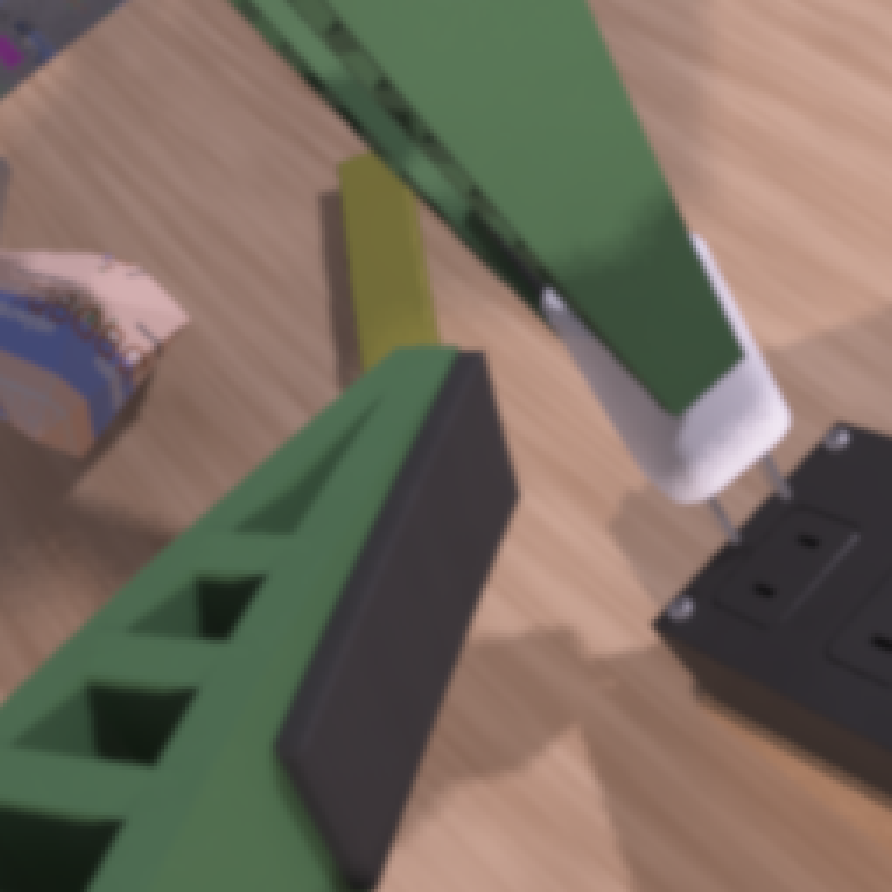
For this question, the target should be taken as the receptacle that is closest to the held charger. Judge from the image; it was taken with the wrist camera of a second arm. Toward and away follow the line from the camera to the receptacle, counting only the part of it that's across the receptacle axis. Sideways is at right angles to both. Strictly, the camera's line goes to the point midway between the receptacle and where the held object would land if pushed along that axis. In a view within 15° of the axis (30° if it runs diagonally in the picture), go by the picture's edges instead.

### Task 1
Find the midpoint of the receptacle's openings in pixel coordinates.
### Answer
x=784, y=564

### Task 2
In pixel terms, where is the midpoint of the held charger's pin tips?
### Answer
x=754, y=513

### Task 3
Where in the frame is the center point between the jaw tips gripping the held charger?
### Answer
x=663, y=364

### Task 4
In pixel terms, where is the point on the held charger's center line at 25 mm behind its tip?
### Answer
x=702, y=421

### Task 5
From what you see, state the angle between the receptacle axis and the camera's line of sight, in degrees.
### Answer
54°

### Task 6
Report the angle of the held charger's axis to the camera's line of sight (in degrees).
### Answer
48°

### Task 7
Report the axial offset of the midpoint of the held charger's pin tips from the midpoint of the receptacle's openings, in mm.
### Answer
8.4 mm

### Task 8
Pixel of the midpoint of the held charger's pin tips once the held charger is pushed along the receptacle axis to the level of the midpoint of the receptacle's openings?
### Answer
x=776, y=543

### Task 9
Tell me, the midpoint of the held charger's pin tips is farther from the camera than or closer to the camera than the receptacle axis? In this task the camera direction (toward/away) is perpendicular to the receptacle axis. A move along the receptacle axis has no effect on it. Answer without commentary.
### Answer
Farther

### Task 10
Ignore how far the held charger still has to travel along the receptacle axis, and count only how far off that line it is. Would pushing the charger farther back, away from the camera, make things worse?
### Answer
Yes

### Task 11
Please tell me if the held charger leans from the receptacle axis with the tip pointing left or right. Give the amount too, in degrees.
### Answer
Left, 4°

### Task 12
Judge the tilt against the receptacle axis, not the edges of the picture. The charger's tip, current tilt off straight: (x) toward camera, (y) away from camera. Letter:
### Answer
y

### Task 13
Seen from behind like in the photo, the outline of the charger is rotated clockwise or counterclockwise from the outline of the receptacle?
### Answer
clockwise
